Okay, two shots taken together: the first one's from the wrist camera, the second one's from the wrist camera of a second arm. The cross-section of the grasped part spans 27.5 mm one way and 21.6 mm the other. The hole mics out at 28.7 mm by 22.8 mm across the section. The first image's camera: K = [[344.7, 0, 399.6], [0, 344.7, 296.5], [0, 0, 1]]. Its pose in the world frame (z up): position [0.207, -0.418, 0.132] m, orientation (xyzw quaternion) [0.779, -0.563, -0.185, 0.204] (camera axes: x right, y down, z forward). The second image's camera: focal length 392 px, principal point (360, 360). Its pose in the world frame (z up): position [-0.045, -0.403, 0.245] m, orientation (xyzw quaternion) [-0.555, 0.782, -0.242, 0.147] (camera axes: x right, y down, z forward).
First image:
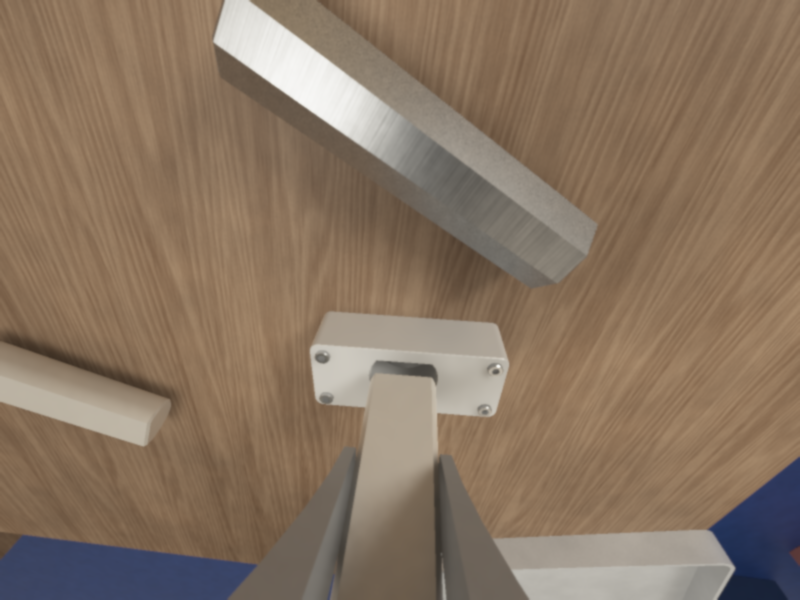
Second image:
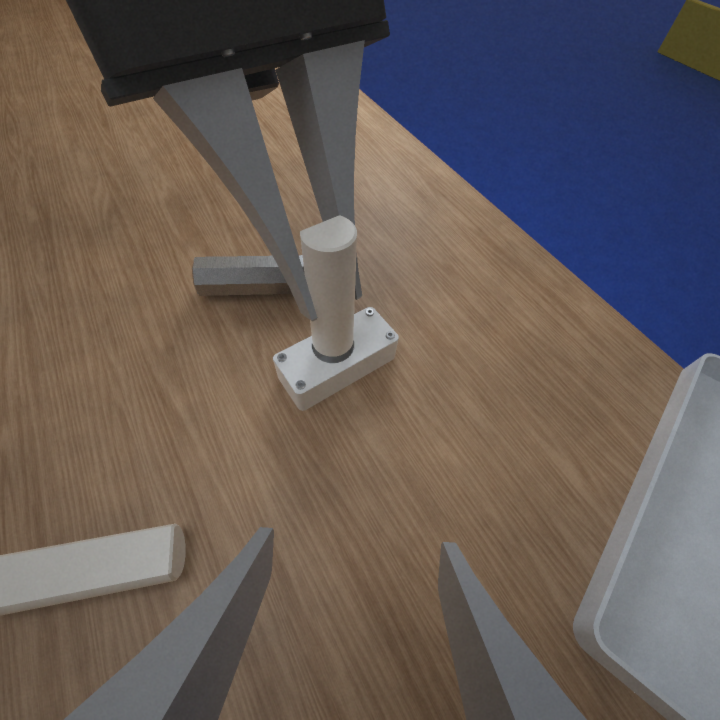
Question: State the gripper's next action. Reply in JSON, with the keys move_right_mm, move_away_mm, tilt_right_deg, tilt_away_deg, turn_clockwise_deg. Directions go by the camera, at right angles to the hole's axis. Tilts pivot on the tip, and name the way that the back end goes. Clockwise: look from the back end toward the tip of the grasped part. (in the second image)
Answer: {"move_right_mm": 0.0, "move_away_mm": 0.0, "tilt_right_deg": 0, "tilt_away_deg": 0, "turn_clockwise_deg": 0}
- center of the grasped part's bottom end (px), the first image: (402, 386)
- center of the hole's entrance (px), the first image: (403, 377)
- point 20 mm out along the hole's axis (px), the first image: (400, 416)
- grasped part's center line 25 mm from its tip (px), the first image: (398, 439)
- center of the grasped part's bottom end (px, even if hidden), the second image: (332, 340)
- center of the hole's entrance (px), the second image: (332, 345)
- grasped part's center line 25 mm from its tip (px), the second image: (331, 317)
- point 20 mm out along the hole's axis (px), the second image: (332, 327)
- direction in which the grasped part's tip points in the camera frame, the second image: [-0.04, 0.54, 0.84]
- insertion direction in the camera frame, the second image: [-0.04, 0.54, 0.84]
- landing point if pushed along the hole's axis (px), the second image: (333, 344)
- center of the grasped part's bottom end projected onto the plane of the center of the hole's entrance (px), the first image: (403, 377)
